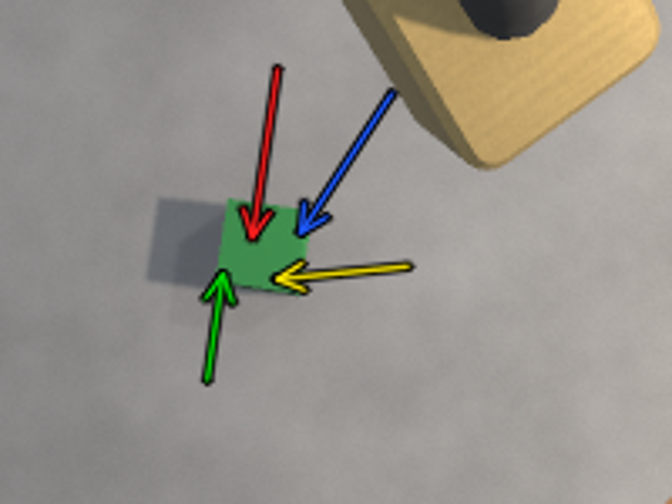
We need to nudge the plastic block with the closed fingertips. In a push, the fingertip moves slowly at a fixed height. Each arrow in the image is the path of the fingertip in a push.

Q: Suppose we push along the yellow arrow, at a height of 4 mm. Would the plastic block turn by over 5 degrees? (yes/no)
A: yes

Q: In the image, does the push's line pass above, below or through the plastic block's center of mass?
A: Below it

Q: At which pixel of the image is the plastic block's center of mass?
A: (264, 248)

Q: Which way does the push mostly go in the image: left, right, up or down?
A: left

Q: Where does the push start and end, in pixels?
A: From (408, 266) to (277, 279)
